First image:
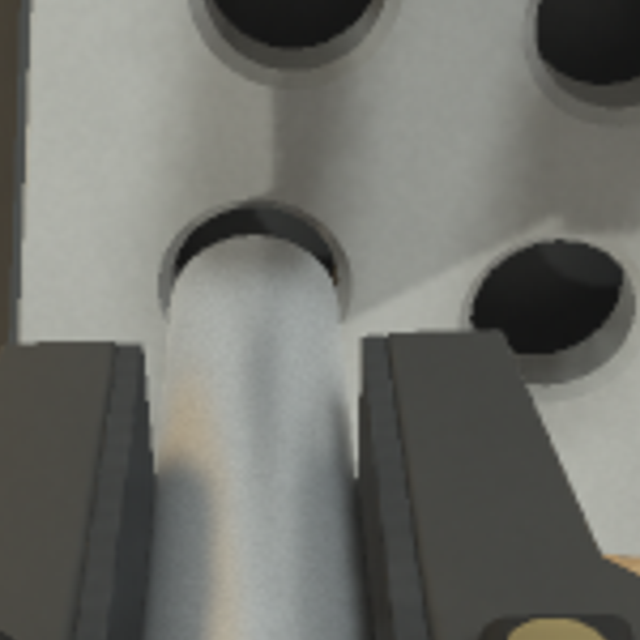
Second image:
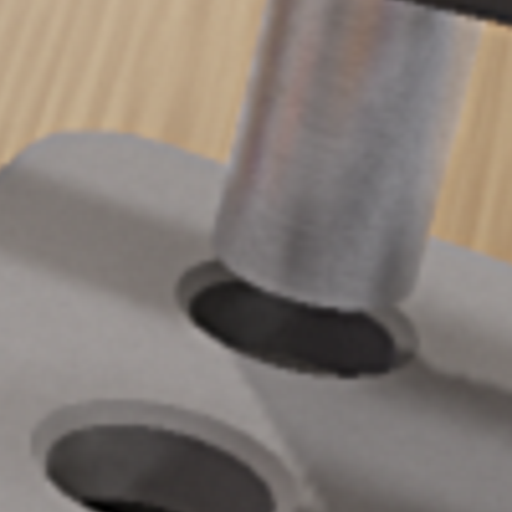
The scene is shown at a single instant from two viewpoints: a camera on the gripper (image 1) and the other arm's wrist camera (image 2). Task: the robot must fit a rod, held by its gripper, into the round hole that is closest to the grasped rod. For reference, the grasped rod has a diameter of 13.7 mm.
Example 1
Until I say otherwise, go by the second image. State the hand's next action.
It's lined up and straight, so slide it straight in.
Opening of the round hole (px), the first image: [255, 289]
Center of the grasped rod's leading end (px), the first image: [254, 311]
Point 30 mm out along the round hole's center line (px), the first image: [254, 495]
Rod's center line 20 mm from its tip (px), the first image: [255, 449]
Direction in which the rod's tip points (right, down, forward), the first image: [-0.01, -0.55, 0.84]
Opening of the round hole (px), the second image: [297, 315]
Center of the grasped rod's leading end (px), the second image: [314, 258]
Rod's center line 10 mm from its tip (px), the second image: [348, 119]
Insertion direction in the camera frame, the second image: [-0.21, 0.89, 0.41]
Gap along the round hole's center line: 4.3 mm
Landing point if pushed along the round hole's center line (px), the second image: [299, 315]
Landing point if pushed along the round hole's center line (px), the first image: [254, 287]
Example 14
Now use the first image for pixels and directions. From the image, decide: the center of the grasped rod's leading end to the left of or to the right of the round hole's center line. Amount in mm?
0.1 mm left
